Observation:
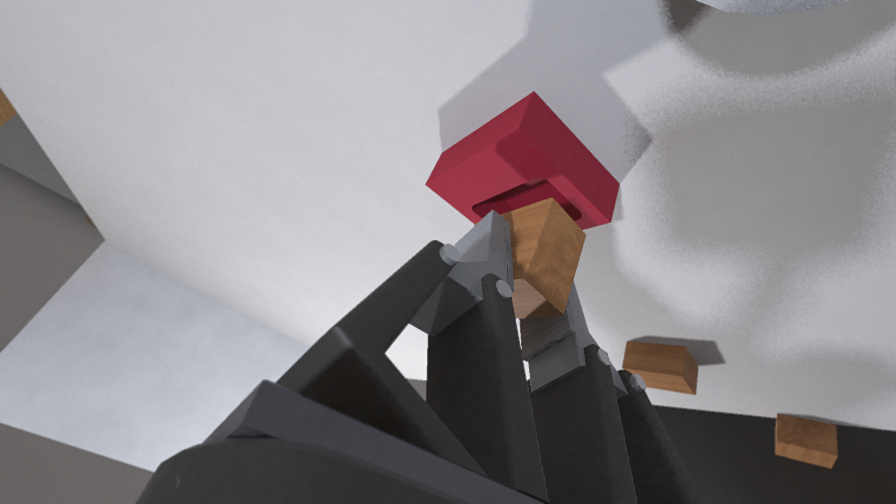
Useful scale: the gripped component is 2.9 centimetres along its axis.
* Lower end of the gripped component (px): (526, 229)
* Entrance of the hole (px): (523, 212)
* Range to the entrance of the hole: 15.7 cm
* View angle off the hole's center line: 54.9°
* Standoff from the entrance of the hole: 15.8 mm
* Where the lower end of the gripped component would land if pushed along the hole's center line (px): (539, 193)
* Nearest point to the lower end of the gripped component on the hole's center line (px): (510, 245)
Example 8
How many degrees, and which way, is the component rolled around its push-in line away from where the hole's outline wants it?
2.7° clockwise.
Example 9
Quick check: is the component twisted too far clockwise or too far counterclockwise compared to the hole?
clockwise
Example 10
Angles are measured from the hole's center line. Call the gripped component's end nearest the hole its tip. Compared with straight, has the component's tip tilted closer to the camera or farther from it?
Farther from the camera.
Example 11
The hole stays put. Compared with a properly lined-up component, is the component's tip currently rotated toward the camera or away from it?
The tip is rotated 2.8° away from the camera.
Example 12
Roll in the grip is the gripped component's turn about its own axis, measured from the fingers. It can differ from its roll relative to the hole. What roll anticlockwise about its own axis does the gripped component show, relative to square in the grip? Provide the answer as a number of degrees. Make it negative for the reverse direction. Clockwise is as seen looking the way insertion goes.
-6.3
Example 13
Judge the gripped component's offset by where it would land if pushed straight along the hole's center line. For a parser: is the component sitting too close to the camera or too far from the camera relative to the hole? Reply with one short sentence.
It is too close to the camera.
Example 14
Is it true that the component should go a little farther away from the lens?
Yes
